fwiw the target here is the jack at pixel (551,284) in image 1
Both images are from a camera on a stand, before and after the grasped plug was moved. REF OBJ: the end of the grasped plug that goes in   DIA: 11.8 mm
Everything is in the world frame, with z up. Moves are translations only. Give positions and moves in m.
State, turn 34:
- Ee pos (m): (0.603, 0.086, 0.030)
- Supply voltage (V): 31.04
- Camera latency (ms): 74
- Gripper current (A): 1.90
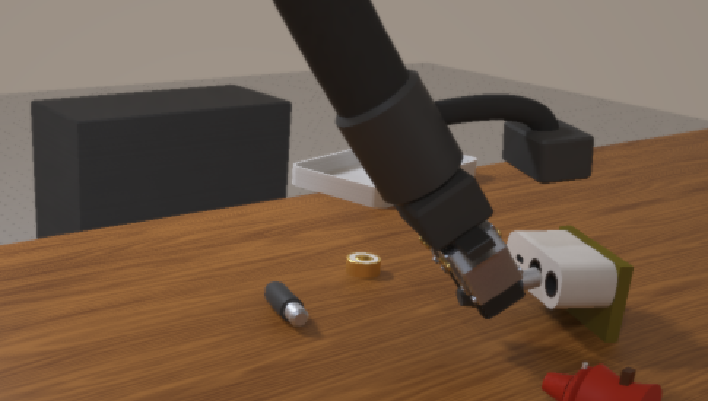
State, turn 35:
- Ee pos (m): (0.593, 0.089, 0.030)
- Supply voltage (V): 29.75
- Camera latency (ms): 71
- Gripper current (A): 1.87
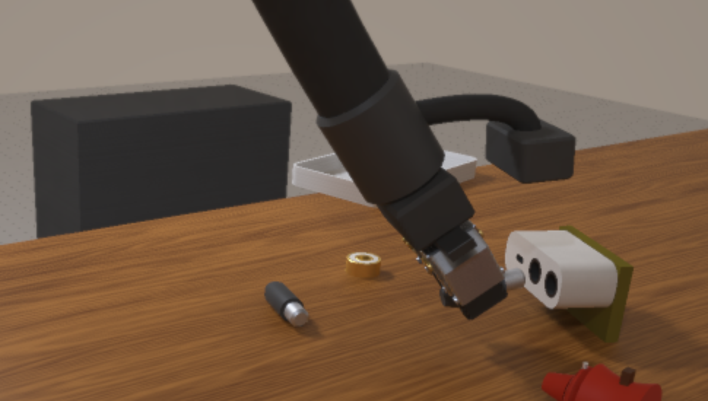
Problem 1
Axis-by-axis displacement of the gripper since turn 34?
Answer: (-0.010, 0.003, 0.000)
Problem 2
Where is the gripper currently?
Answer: (0.593, 0.089, 0.030)
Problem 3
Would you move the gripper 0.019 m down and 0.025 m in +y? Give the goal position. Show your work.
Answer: Now at (0.593, 0.089, 0.030)
Move by (0.000, 0.025, -0.019)
x: 0.593 + 0.000 = 0.593
y: 0.089 + 0.025 = 0.114
z: 0.030 - 0.019 = 0.011
=> (0.593, 0.114, 0.011)
